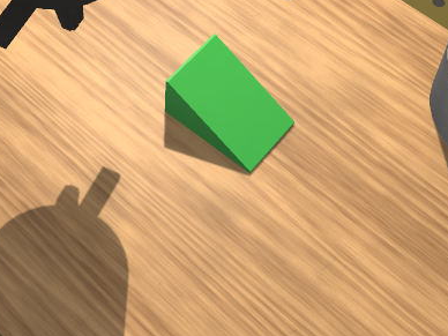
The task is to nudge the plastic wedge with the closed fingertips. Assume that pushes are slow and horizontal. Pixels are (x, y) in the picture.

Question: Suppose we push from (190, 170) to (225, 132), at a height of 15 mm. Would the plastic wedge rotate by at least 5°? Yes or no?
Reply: Yes
